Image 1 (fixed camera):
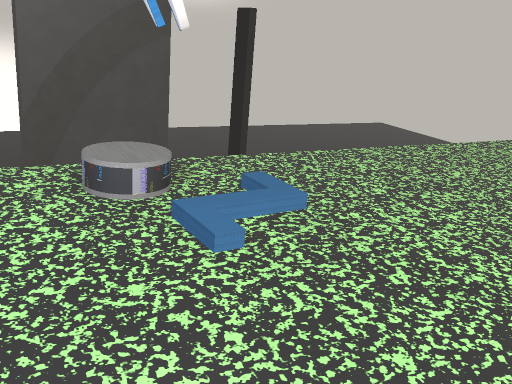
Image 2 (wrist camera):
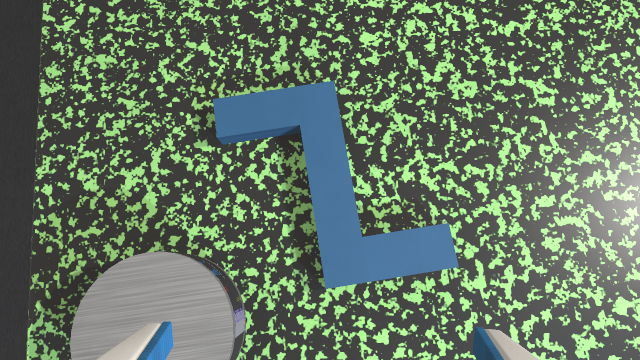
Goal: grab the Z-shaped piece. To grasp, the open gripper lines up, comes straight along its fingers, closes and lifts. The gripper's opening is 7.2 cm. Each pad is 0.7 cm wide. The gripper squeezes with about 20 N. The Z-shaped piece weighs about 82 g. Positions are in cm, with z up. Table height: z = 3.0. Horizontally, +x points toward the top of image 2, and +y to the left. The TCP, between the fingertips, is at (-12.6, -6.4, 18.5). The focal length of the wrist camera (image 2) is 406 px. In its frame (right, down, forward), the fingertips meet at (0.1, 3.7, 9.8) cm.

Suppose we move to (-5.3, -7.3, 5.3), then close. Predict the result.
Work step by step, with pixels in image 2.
Open fingertips: (277, 168) and (398, 170)
Their height above the table: 2.3 cm
Way in: clear.
Between the pads: nothing. They close 0.7 cm short of it.
Answer: The fingers miss it, and close on air.

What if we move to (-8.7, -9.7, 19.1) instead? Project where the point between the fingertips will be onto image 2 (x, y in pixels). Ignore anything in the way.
(459, 173)

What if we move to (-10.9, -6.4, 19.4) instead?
(323, 265)

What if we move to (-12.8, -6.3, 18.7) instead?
(320, 346)

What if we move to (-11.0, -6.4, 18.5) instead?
(322, 270)

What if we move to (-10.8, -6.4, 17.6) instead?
(322, 261)

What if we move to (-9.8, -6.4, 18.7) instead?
(322, 220)
